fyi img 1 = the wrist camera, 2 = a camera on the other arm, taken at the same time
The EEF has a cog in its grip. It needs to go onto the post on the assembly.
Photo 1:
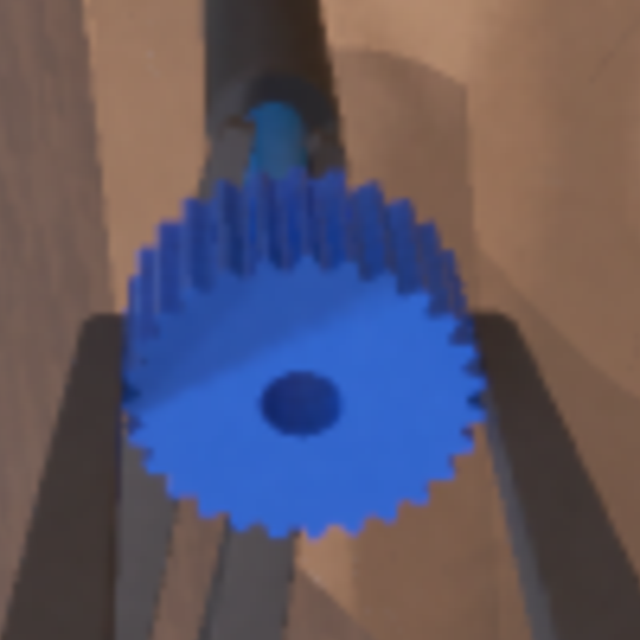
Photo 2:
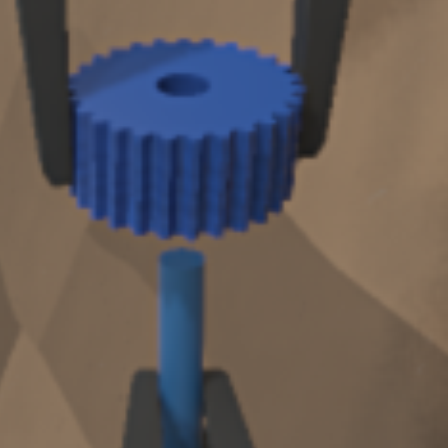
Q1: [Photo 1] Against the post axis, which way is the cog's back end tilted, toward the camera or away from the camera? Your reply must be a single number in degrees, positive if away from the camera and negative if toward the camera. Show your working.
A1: Leading end at (292, 306)
10 mm back along its center line: (299, 387)
If it were straight, that would be at (299, 374)
The difference has a component of 12.7 px away from the camera
At about 11.83 px/mm, that's 12.7 / 11.83 = 1.1 mm
Its back end leans asin(1.1 / 10) = 6° that way, so its leading end points toward the camera
=> 6
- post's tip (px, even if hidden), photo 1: (287, 268)
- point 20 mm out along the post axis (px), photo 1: (300, 399)
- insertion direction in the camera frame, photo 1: [0.12, -0.40, 0.91]
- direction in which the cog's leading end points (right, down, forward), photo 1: [0.11, -0.50, 0.86]
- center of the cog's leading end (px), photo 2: (179, 180)
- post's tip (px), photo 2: (181, 258)
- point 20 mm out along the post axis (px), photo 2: (183, 96)
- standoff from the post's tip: 9.2 mm
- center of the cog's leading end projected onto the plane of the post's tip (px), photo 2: (178, 252)
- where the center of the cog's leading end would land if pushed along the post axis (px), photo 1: (287, 250)
